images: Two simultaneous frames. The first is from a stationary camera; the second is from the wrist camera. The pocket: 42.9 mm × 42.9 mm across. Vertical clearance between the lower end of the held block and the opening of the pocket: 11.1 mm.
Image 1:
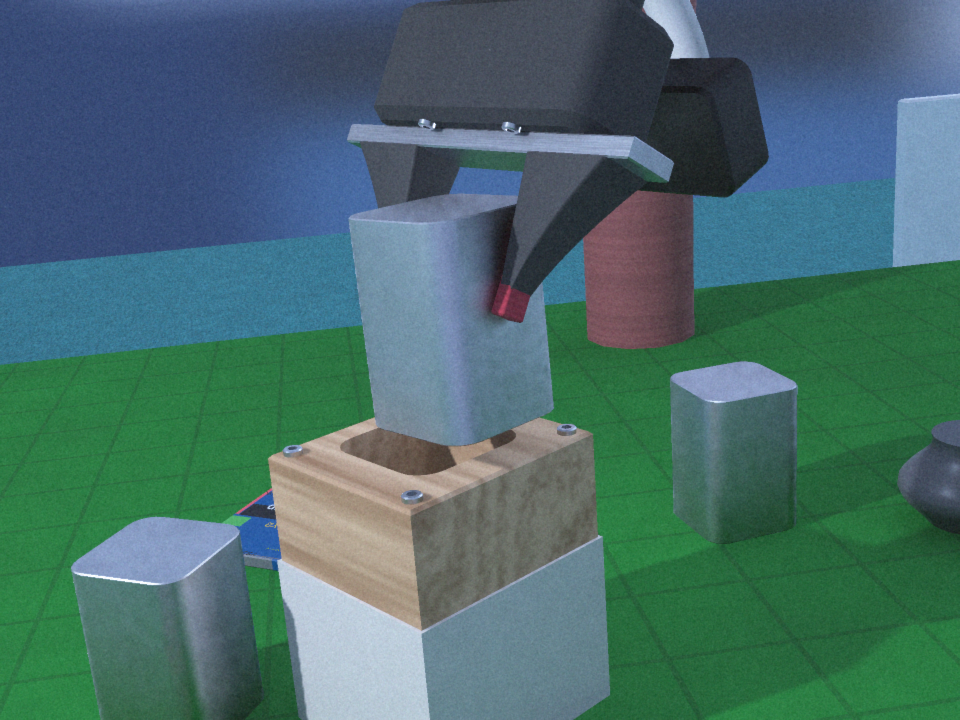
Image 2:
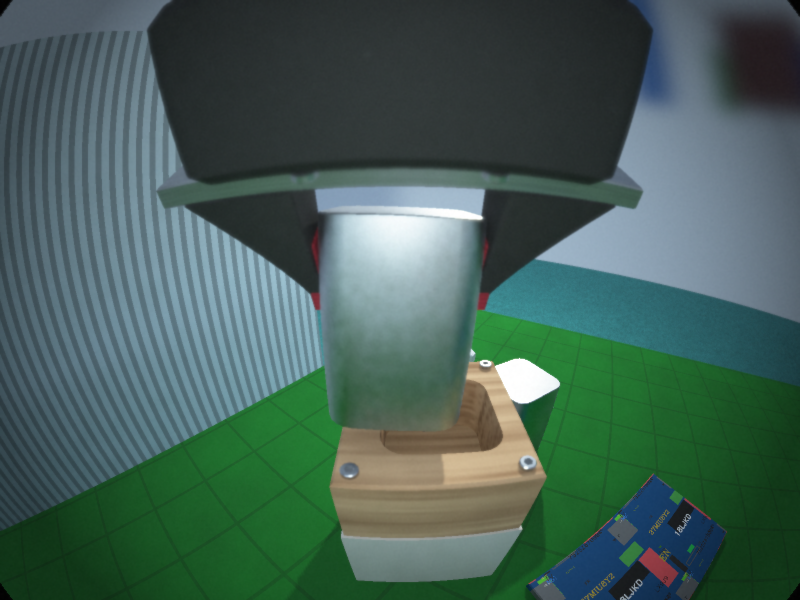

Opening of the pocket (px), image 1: (427, 440)
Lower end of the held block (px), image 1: (464, 416)
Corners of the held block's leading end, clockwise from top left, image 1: (364, 425), (468, 386), (565, 407), (460, 451)
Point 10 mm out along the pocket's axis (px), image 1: (424, 409)
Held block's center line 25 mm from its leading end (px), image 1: (455, 332)
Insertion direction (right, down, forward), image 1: [0.07, 0.95, 0.30]
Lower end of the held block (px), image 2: (394, 390)
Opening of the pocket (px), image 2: (439, 411)
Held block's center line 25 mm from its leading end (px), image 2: (397, 326)
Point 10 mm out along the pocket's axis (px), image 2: (441, 390)
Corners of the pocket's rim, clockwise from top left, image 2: (384, 380), (481, 378), (508, 448), (378, 454)
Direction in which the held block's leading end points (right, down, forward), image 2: [-0.04, 0.94, 0.34]
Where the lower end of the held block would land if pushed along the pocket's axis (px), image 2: (394, 414)
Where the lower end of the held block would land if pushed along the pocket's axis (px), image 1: (467, 451)
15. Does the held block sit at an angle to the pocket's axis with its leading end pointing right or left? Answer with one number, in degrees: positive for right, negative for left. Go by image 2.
-2.4
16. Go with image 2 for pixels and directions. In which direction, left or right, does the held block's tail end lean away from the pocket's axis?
Right
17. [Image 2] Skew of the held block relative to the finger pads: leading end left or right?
Left
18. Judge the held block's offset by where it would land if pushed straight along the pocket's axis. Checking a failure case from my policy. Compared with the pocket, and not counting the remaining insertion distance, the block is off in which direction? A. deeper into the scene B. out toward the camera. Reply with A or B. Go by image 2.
B
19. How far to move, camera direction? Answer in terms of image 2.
2 mm away from the camera.
